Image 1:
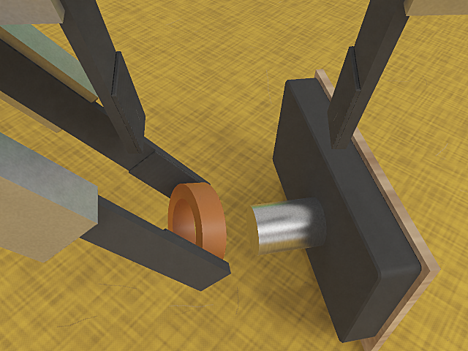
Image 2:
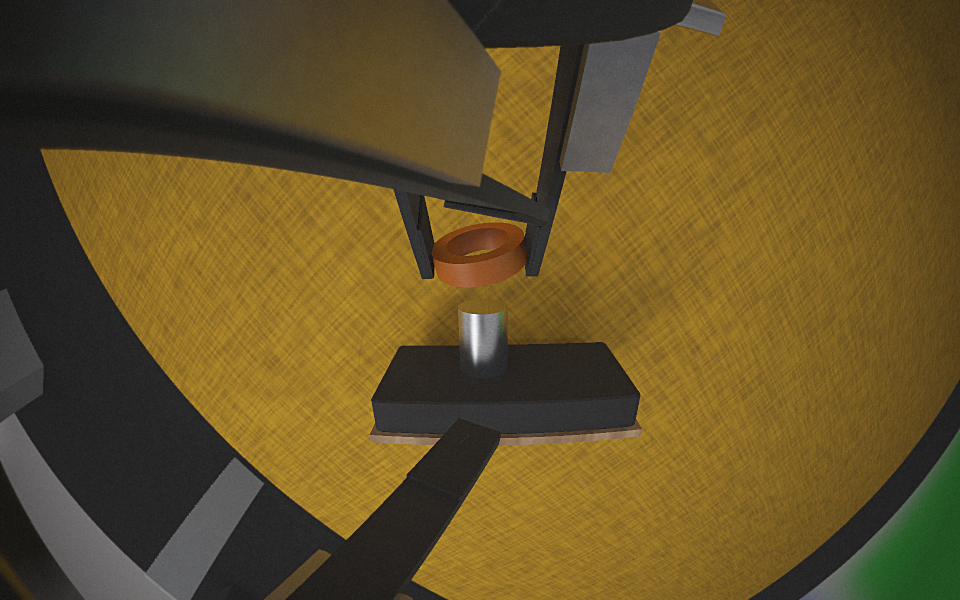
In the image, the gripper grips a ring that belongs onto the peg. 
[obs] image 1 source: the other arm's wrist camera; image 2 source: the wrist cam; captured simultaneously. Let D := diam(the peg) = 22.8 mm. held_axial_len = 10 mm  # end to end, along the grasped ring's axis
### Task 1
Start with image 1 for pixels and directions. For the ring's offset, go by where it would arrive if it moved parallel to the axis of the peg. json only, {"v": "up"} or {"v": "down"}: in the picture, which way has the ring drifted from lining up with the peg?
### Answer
{"v": "up"}
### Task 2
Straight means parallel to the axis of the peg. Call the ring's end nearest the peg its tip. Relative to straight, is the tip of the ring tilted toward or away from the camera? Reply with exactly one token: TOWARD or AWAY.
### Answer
AWAY
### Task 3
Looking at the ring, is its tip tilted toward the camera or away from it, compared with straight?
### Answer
away
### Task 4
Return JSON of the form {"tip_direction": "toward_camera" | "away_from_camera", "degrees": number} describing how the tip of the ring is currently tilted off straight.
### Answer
{"tip_direction": "away_from_camera", "degrees": 18}
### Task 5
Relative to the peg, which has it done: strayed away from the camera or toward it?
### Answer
toward
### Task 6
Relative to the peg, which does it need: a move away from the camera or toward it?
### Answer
away
